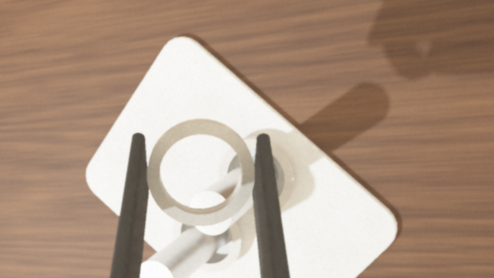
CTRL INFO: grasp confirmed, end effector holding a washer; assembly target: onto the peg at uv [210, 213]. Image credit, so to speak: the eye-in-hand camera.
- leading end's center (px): (200, 170)
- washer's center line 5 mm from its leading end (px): (201, 174)
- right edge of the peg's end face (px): (231, 216)
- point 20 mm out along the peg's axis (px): (183, 234)
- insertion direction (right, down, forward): [0.38, -0.29, 0.88]
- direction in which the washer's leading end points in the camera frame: [-0.05, -0.31, 0.95]
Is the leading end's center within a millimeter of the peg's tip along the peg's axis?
no
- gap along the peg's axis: 11.8 mm
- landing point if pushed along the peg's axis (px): (216, 160)
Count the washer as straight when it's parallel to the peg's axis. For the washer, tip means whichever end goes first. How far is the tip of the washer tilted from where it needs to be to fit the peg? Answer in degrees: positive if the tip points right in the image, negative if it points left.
-25°
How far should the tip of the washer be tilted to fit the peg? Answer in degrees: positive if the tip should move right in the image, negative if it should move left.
+25°
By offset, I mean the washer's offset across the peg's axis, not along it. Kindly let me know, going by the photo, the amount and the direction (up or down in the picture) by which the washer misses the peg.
Up, 17.2 mm
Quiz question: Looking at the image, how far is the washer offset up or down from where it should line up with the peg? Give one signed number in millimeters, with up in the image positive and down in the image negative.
+17.2 mm
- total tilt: 25 degrees
